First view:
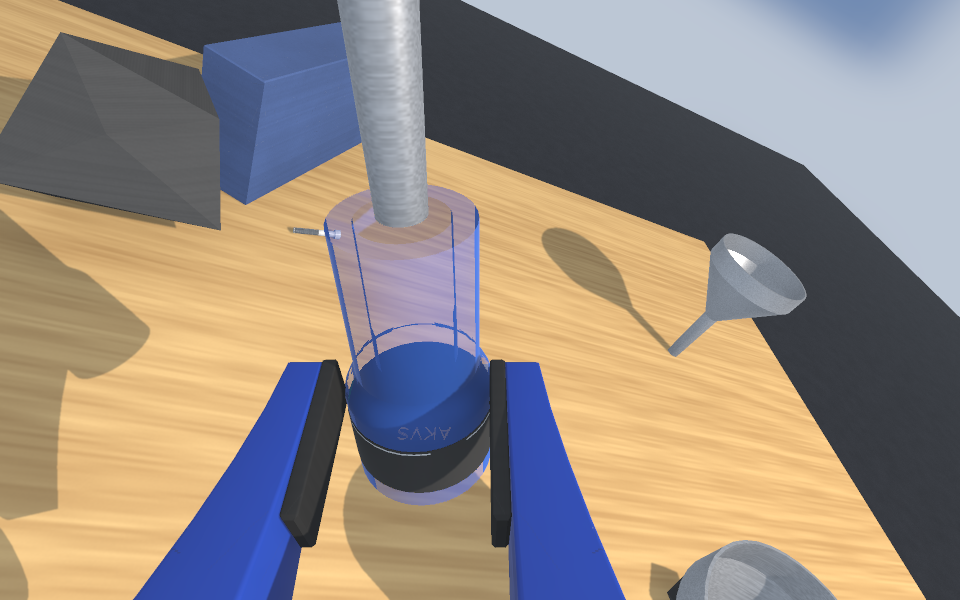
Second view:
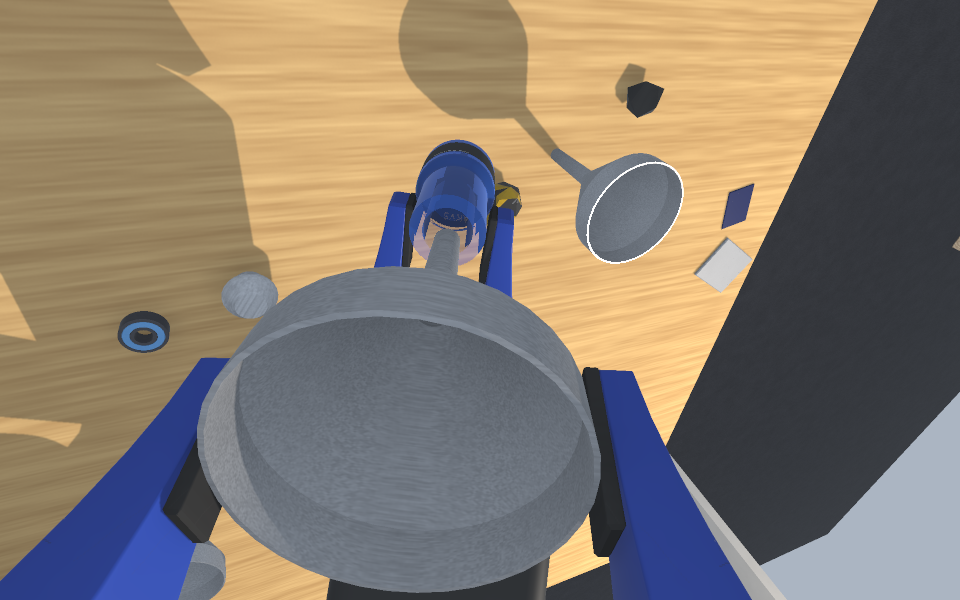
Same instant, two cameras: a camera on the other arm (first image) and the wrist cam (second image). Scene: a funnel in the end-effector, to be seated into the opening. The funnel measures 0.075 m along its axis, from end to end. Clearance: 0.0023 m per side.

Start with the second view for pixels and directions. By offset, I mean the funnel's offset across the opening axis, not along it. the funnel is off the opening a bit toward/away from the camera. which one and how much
away, 1.8 mm
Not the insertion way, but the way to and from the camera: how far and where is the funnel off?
1.8 mm too far from the camera
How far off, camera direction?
1.8 mm too far from the camera.
